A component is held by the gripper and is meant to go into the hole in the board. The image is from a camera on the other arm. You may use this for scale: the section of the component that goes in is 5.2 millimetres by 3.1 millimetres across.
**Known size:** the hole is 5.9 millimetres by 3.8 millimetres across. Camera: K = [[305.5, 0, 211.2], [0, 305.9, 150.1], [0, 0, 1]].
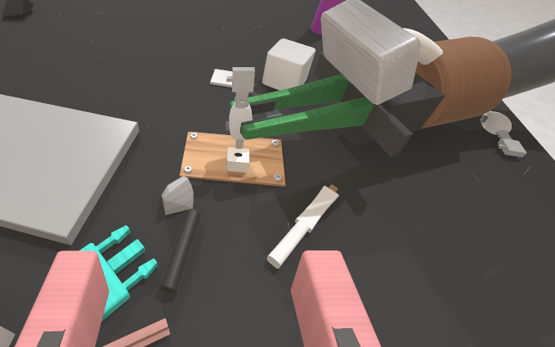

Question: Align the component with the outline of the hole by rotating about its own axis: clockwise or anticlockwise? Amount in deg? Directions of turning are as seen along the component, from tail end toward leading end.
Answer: Can't tell exactly from this view: somewhere between 20 deg clockwise and 24 deg anticlockwise. A closer look or another angle would help.
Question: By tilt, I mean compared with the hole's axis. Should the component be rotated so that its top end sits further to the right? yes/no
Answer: yes
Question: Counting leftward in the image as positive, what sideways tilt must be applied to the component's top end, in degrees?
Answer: -4°
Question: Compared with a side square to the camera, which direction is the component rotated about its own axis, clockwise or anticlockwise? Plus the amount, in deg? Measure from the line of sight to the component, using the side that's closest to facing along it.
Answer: Unclear from this view: somewhere between 24 deg clockwise and 19 deg anticlockwise. A closer look or another angle would help.
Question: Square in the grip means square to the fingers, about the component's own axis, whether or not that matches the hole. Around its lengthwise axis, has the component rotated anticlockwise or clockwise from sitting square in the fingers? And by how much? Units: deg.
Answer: Unclear from this view: somewhere between 42 deg clockwise and 2 deg anticlockwise. I'd look again from closer, or from another side.
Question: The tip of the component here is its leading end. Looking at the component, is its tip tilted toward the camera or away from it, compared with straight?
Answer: toward
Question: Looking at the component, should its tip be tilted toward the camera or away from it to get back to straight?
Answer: away
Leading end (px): [239, 147]
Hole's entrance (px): [238, 154]
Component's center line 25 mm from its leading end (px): [240, 118]
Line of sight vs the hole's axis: 42 deg
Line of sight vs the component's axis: 50 deg
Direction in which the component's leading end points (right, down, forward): [0.02, 0.76, 0.65]
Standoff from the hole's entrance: 6.3 mm
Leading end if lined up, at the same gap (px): [239, 148]
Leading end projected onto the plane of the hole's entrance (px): [238, 153]
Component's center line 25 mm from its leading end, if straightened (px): [243, 121]
